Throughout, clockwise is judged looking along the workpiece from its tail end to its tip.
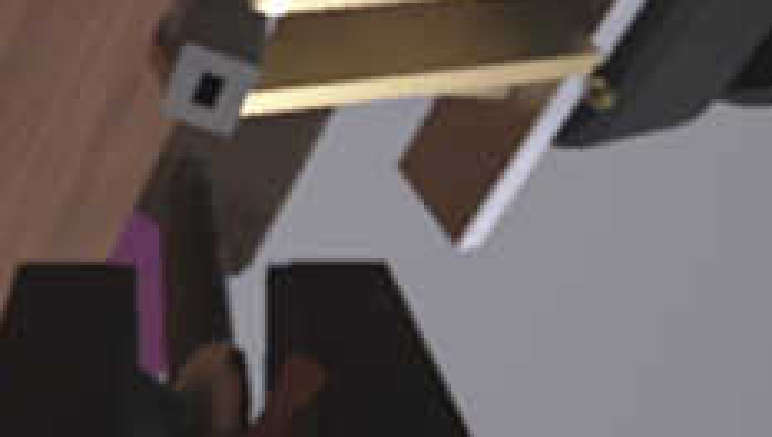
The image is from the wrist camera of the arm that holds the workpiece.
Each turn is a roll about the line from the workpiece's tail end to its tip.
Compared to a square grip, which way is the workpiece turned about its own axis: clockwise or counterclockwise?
Clockwise
